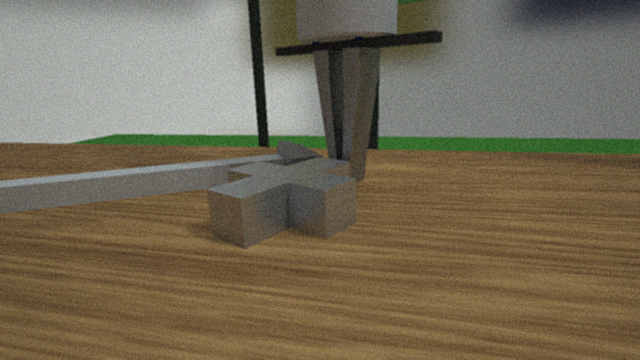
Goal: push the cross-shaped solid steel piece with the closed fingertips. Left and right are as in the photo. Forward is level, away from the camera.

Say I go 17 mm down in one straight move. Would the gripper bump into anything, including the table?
Yes
